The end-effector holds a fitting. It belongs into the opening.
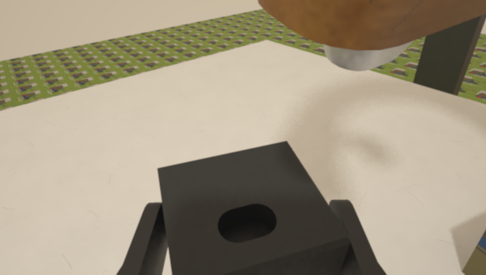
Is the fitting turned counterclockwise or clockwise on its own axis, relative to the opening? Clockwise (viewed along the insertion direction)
Counterclockwise
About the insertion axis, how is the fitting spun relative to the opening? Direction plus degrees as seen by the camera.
CCW 14°
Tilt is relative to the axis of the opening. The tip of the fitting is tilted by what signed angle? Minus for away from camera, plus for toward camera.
-7°
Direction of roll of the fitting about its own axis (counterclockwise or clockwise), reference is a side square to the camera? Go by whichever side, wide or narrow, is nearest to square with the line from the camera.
Clockwise
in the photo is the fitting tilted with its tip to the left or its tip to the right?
left
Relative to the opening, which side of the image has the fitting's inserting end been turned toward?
Left
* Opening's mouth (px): (247, 222)
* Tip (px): (361, 52)
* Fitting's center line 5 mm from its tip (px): (374, 15)
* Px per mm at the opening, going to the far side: 3.8
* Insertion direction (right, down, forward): [0.00, 0.77, 0.64]
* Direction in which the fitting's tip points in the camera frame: [-0.03, 0.68, 0.73]
